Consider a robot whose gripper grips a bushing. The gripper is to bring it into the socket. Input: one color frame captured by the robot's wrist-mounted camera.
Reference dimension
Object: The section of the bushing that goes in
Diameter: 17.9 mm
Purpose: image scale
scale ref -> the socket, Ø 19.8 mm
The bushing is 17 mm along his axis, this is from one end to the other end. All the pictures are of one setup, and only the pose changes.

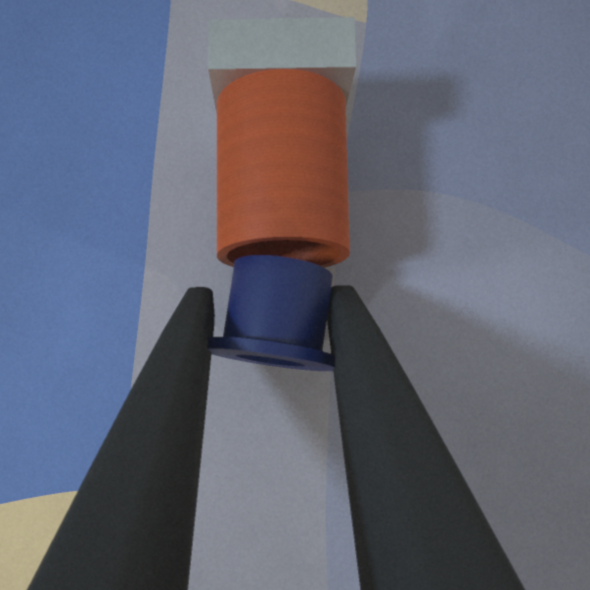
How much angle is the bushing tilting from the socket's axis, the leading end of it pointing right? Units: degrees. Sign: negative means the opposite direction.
9
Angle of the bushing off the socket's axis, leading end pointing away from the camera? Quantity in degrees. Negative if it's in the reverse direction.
1

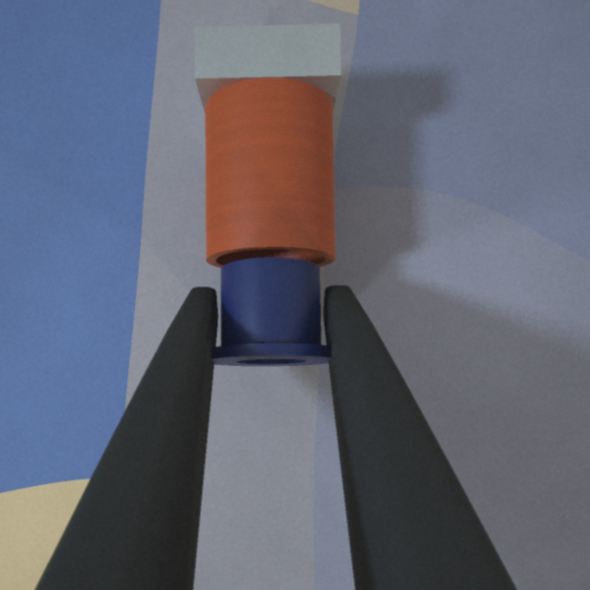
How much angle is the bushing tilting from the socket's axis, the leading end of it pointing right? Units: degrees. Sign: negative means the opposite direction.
0
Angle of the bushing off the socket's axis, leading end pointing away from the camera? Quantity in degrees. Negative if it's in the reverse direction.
4
